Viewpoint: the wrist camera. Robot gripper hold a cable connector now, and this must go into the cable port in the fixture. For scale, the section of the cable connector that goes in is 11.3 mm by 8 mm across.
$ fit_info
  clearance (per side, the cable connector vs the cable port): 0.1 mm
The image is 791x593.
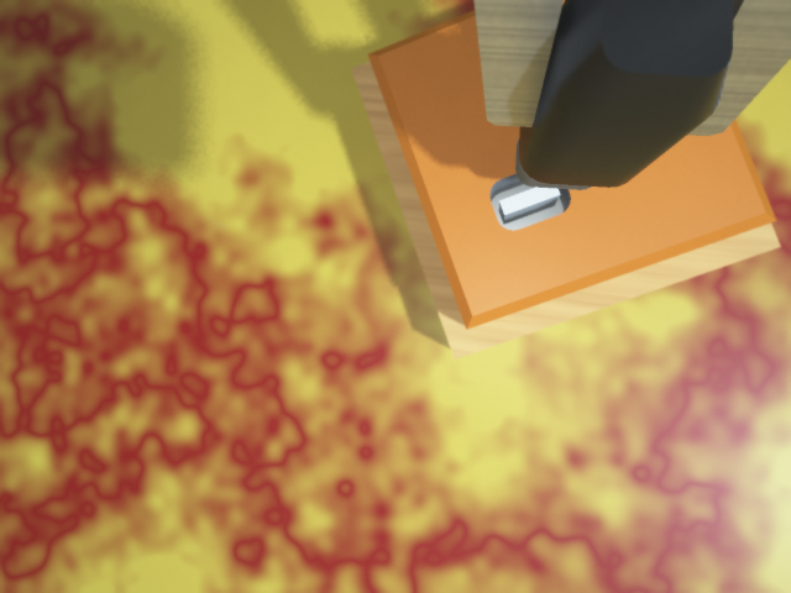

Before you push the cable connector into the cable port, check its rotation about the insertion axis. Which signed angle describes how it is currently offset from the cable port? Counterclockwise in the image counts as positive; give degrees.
-23°
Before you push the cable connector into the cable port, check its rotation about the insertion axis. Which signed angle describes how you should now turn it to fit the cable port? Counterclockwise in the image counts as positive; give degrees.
+23°
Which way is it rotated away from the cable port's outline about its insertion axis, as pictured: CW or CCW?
CW
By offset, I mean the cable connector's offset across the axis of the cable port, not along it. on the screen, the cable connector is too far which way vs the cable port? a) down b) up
b
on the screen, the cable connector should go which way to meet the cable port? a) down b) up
a
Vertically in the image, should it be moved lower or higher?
Lower
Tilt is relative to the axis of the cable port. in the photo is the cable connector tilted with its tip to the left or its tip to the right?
left
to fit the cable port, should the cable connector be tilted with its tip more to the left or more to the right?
right
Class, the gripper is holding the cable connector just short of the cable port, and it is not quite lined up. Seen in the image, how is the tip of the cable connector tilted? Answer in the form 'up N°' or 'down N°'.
down 4°
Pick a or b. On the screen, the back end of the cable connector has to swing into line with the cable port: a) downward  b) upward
a
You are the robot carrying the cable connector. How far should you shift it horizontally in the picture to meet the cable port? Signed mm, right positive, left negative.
-3 mm
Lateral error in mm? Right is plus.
3 mm
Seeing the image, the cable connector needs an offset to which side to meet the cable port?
The left
